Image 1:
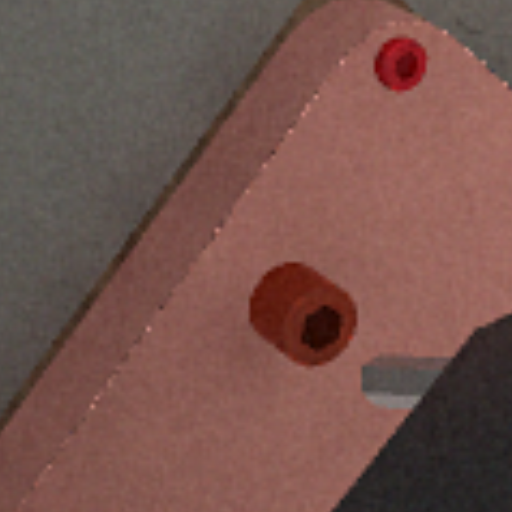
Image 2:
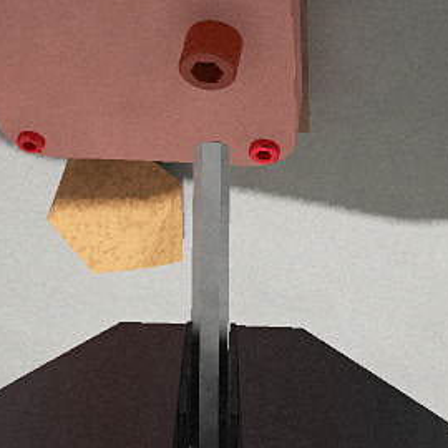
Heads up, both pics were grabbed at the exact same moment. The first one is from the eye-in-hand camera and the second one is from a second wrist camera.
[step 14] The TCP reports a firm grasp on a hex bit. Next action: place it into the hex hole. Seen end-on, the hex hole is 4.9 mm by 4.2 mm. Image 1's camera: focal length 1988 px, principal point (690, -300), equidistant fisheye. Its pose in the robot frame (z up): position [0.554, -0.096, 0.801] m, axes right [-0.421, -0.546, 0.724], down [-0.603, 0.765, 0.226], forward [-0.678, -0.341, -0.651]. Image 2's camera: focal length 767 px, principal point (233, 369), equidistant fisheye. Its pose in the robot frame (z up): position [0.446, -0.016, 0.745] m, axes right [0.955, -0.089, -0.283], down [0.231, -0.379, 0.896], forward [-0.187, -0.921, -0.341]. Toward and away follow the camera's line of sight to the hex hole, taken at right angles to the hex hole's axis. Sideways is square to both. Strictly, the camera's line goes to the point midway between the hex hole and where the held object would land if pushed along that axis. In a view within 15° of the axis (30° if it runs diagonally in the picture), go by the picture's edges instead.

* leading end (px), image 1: (376, 380)
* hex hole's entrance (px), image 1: (322, 328)
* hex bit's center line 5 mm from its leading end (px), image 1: (414, 382)
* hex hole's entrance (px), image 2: (206, 72)
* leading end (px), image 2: (211, 145)
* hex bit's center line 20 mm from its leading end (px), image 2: (210, 299)
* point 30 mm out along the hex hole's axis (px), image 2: (165, 254)
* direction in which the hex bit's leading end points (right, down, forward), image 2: [0.01, -1.00, 0.03]
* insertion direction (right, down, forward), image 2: [0.15, -0.92, 0.36]
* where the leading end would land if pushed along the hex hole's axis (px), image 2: (228, 69)
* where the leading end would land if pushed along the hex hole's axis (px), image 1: (295, 320)

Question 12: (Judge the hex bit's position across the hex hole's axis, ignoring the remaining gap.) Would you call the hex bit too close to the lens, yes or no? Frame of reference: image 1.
Yes

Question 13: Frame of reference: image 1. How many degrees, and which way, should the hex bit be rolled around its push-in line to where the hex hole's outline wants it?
7° counterclockwise.

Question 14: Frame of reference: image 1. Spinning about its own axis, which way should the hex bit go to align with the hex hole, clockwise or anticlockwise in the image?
It should go anticlockwise.

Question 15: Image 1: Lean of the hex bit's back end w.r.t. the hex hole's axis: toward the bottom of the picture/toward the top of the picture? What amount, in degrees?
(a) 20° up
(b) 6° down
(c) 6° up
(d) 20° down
a

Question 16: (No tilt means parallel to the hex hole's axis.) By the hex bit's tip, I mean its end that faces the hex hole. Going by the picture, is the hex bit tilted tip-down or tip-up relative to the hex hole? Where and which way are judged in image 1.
tip-down
